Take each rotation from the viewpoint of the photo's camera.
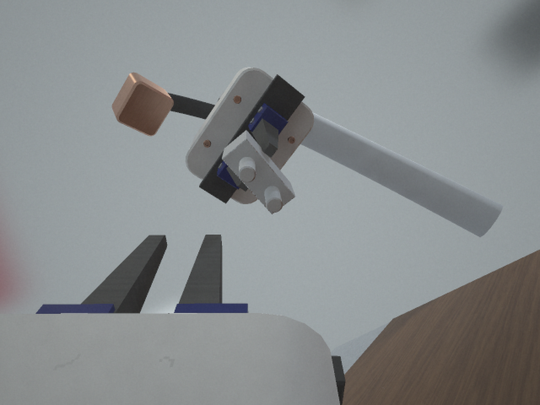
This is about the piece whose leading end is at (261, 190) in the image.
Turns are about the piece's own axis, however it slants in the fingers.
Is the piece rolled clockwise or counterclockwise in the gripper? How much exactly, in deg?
Clockwise, 14°

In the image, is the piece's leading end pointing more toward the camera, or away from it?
Toward

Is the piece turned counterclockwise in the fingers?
No
